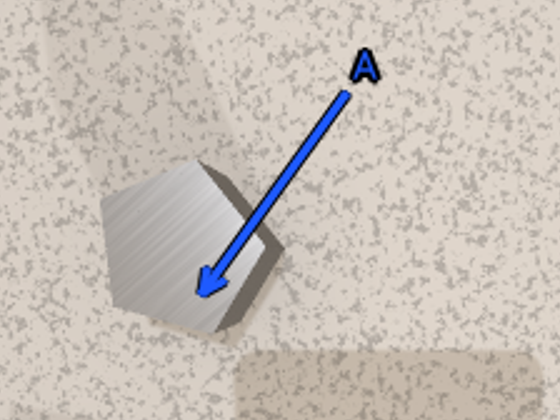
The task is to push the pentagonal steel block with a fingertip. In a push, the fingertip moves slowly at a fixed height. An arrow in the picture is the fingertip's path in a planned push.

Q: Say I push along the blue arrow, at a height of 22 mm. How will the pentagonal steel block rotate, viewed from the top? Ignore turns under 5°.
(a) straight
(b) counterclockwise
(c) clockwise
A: c
